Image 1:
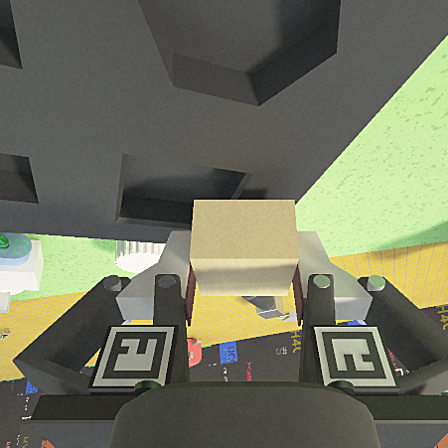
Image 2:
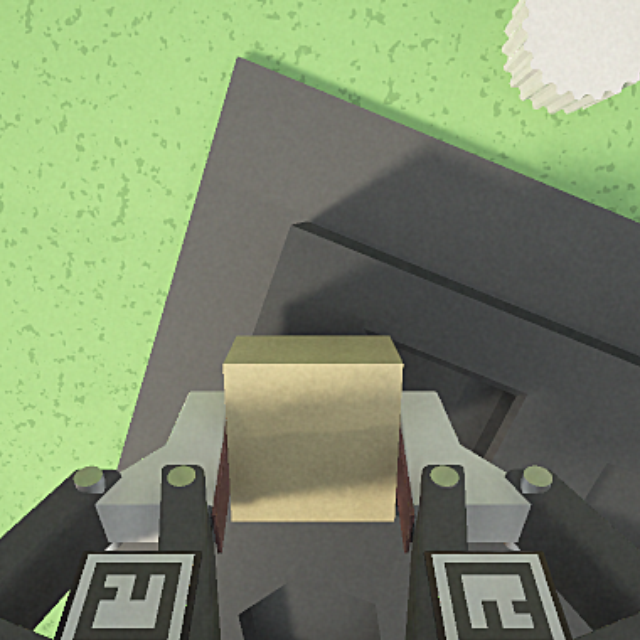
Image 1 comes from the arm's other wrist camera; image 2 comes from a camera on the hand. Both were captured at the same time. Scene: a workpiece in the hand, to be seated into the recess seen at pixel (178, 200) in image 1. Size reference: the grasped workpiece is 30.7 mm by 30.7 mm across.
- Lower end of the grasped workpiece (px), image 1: (244, 225)
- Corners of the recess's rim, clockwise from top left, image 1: (128, 157), (247, 176), (214, 229), (119, 220)
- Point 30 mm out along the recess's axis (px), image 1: (180, 286)
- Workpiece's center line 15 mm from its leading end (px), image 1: (244, 265)
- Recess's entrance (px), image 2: (409, 437)
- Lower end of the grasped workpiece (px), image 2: (313, 407)
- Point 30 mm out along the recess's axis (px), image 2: (418, 498)
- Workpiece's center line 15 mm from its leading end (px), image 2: (313, 435)
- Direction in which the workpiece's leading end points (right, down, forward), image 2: [0.00, -0.37, 0.93]
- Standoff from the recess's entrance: 6.8 mm
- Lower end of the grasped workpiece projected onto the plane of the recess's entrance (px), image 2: (315, 398)
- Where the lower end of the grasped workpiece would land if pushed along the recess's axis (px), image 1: (242, 208)
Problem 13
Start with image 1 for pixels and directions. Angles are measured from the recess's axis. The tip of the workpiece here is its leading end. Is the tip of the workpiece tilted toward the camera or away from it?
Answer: away
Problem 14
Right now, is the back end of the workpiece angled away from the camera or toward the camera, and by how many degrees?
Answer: Toward the camera, 2 degrees
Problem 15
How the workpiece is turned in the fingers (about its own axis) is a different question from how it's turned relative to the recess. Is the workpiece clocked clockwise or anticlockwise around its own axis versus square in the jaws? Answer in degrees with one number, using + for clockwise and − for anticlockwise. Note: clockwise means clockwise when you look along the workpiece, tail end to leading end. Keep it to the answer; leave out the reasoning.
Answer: 0
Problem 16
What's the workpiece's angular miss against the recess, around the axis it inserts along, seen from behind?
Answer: 21 degrees counterclockwise
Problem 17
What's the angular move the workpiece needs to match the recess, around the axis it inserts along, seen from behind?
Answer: 21 degrees clockwise
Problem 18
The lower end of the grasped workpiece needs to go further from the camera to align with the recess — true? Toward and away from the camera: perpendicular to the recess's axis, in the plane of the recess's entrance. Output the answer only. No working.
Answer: No
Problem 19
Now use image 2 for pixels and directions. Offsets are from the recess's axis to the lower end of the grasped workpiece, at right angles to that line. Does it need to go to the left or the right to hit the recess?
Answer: right
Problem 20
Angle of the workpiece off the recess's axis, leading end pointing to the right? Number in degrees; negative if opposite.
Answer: -5
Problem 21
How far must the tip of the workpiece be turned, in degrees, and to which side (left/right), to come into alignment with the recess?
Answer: 5 degrees, right
